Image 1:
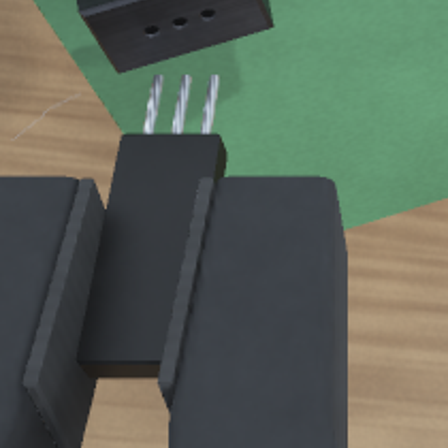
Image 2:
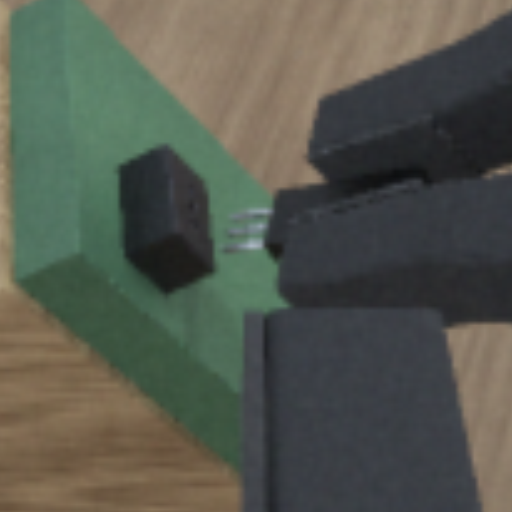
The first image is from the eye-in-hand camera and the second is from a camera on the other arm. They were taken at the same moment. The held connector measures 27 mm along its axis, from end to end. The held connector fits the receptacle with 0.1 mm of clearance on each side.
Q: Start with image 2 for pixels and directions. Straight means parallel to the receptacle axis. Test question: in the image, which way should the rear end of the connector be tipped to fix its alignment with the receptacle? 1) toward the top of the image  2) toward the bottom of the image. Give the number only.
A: 1

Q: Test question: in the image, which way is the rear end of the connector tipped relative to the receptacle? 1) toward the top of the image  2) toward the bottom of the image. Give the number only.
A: 2

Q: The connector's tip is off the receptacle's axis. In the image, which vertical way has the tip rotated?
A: Up

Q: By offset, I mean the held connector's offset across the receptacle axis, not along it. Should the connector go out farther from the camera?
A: No

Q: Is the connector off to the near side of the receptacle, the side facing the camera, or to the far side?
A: far

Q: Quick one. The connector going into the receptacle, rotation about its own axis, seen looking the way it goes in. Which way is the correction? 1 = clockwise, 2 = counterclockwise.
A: 2

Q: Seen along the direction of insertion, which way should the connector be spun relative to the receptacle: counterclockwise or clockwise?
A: It should be spun counterclockwise.

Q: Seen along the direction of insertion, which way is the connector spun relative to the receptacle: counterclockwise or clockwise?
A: It's spun clockwise.

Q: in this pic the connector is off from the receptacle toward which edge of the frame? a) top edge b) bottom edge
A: b

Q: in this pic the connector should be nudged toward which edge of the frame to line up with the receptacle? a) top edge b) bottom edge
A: a

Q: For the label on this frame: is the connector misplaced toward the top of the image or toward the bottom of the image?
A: Bottom

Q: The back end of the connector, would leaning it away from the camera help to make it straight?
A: Yes

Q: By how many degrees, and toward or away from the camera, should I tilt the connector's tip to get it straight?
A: 9 degrees, toward the camera.

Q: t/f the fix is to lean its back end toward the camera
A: false
